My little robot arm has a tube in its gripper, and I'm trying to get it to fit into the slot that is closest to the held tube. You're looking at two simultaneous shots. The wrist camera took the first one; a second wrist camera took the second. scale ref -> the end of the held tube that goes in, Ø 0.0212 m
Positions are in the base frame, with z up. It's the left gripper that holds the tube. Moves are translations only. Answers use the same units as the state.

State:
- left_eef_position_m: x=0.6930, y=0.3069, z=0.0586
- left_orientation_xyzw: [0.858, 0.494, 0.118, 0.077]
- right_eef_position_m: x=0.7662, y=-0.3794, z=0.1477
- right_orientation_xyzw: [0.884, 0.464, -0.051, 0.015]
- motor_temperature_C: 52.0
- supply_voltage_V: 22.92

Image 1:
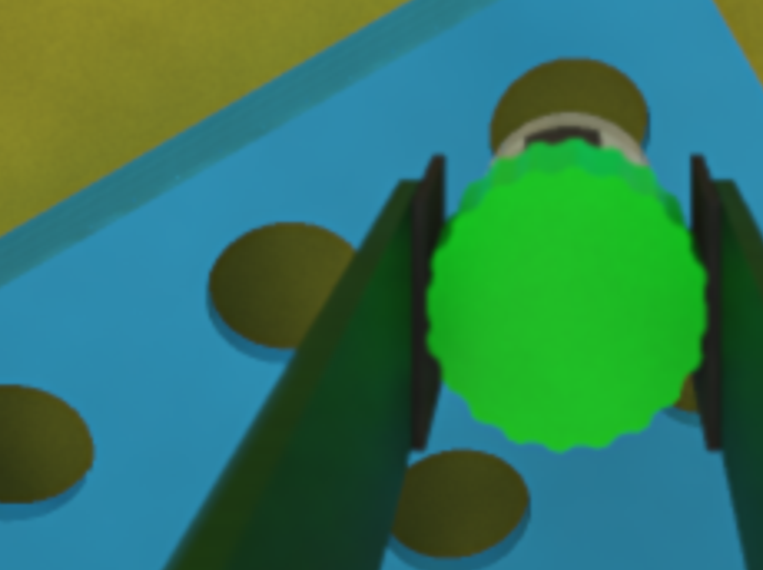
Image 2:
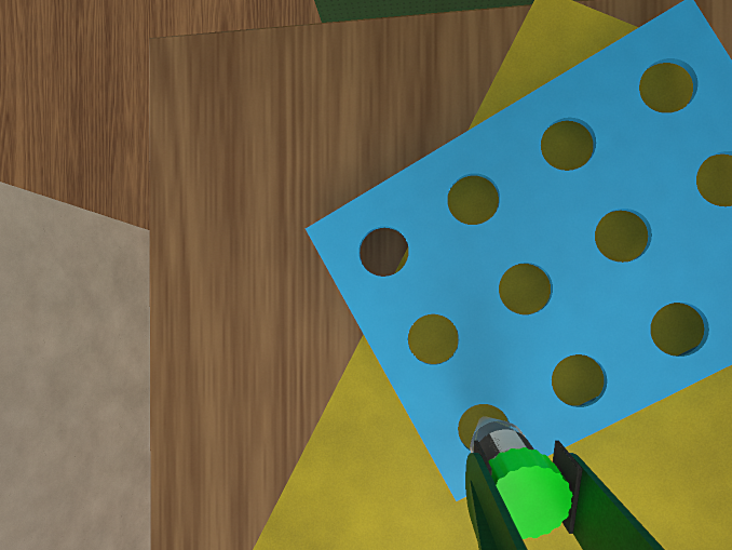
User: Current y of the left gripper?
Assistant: 0.3069
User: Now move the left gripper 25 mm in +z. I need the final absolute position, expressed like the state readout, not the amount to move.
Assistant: x=0.6930, y=0.3069, z=0.0836
